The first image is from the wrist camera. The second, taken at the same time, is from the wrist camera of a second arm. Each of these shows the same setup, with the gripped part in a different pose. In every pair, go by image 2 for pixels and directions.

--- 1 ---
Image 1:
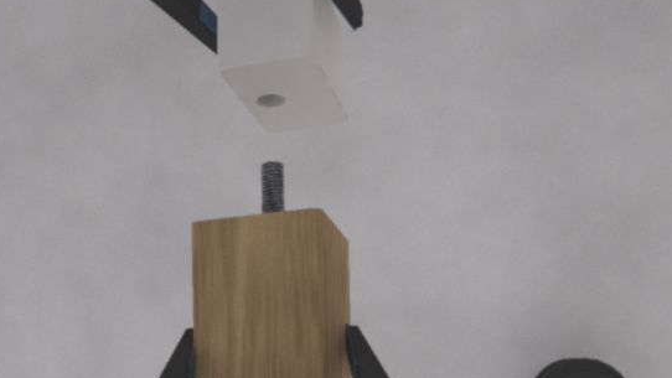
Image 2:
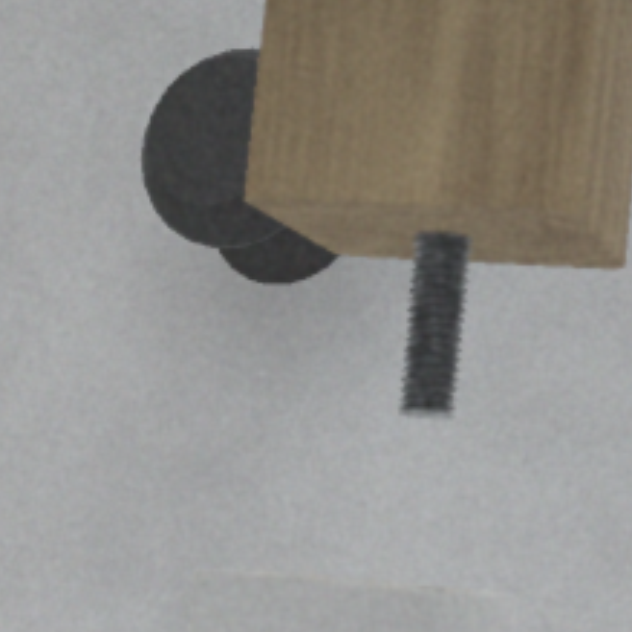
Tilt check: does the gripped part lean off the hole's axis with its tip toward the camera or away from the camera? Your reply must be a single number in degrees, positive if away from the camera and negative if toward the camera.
0
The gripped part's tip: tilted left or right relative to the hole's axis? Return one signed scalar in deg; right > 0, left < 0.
0
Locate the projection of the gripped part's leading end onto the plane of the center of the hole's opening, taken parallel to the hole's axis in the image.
(409, 586)
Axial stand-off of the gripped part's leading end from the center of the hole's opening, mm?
16.9 mm

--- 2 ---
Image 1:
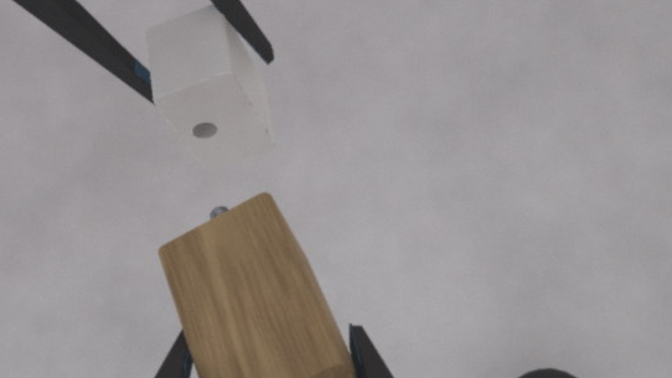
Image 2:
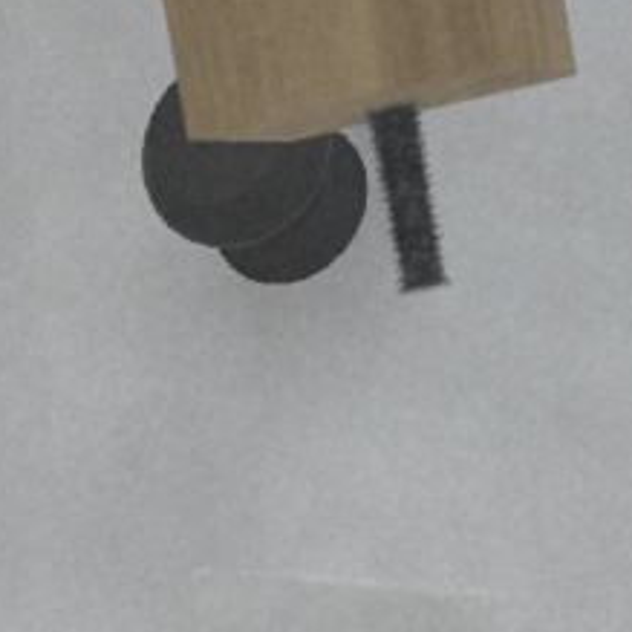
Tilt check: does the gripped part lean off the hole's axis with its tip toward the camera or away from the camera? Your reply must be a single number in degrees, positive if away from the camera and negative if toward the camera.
9
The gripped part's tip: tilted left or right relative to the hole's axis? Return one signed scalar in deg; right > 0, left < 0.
16
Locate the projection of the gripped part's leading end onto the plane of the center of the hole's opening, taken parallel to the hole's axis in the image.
(396, 585)
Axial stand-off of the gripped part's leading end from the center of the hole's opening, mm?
29.0 mm

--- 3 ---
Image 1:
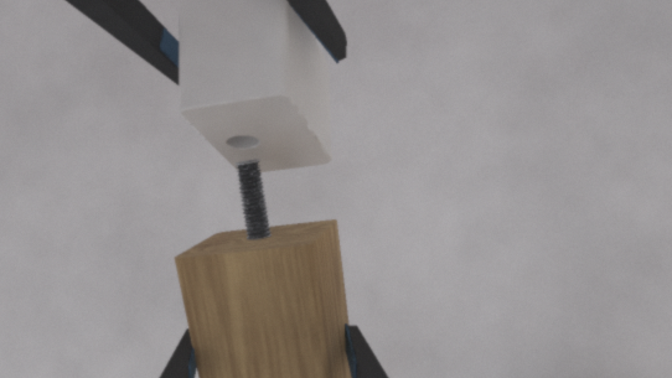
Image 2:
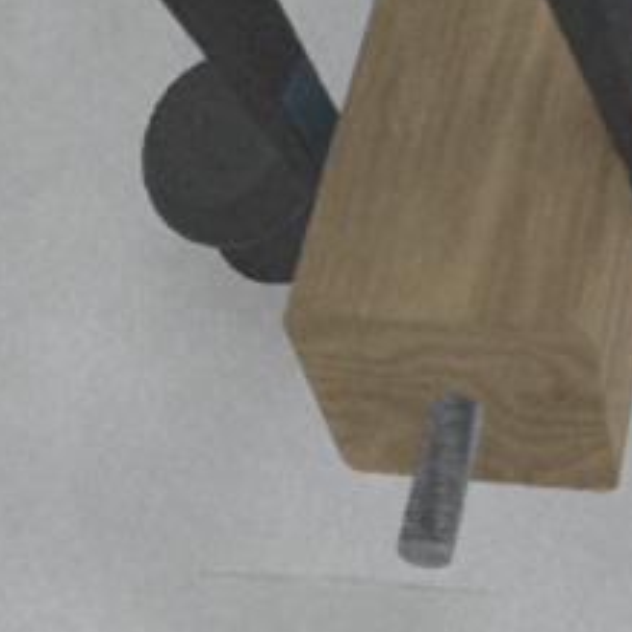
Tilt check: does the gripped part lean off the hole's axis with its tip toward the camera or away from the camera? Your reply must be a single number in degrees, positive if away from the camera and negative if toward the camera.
-26
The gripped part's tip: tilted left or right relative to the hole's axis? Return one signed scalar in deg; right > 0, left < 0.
-6
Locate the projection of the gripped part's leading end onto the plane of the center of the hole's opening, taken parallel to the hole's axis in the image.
(420, 586)
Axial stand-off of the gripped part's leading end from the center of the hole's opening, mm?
3.1 mm
